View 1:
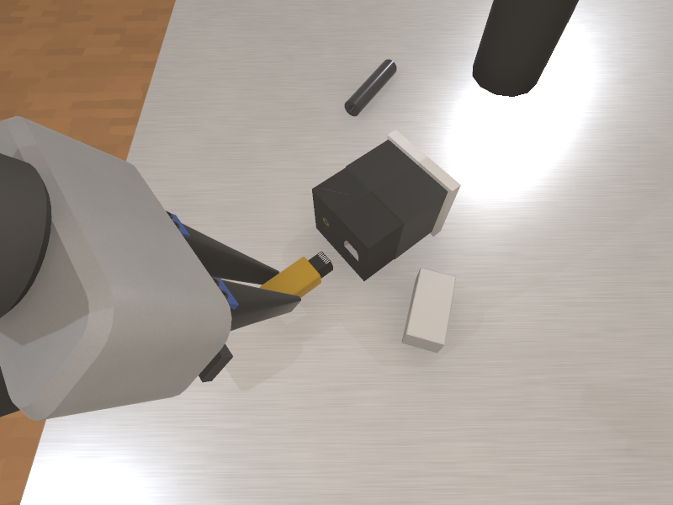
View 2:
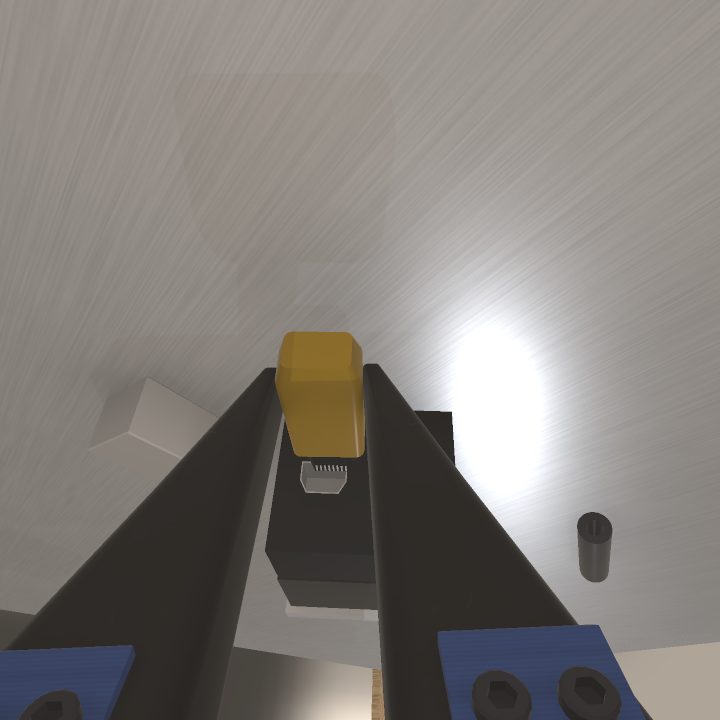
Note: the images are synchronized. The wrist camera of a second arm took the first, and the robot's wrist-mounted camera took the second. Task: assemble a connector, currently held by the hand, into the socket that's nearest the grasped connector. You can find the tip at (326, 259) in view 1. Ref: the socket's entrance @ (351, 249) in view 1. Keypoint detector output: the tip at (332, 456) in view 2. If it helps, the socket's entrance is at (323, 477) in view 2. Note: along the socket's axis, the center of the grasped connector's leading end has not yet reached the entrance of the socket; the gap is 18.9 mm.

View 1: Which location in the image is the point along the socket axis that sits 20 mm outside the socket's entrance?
(329, 265)

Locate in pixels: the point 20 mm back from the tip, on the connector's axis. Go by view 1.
(303, 275)

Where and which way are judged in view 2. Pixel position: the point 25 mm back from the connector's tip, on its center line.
(326, 414)

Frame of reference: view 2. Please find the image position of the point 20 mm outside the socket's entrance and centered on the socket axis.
(318, 450)

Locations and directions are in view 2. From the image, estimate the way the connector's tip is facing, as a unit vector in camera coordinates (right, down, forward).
[0.03, 0.60, 0.80]

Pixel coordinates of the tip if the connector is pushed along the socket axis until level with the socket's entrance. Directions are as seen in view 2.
(336, 481)

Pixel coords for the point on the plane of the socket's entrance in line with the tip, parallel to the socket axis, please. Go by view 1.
(347, 244)

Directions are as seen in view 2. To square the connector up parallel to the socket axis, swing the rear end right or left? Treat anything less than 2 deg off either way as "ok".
ok

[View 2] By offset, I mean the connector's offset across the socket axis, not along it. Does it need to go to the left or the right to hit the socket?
left

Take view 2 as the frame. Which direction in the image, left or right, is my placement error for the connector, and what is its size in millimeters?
Right, 4.0 mm

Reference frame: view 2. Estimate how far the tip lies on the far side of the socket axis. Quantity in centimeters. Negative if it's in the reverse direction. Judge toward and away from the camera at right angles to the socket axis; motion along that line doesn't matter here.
-0.24
